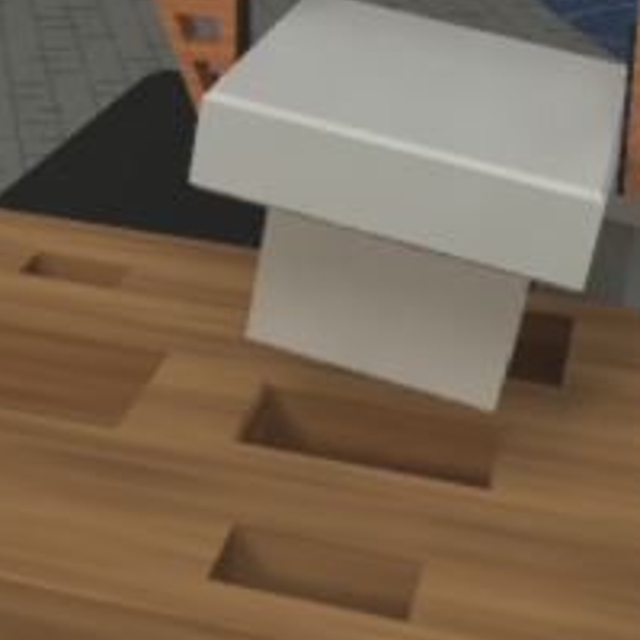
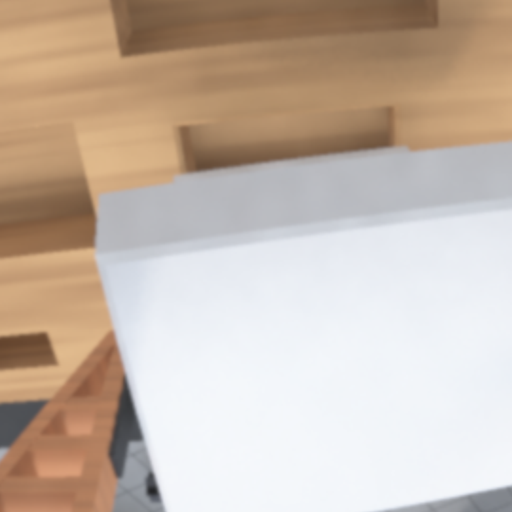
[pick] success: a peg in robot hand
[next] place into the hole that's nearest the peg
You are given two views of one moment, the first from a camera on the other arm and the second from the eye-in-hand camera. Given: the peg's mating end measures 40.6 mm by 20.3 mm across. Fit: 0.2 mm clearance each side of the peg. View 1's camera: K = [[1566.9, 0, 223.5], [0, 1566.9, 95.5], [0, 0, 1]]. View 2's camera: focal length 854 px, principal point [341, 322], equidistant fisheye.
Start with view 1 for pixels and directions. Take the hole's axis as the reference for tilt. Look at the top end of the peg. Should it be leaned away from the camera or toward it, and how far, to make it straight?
Away from the camera, 2.7 degrees
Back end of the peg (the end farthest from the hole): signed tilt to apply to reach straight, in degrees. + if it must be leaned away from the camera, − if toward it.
2.7°
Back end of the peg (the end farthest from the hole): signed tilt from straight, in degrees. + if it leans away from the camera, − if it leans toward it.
-2.7°
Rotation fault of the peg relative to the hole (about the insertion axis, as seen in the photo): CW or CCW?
CW
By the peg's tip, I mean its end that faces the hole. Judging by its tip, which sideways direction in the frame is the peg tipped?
Left
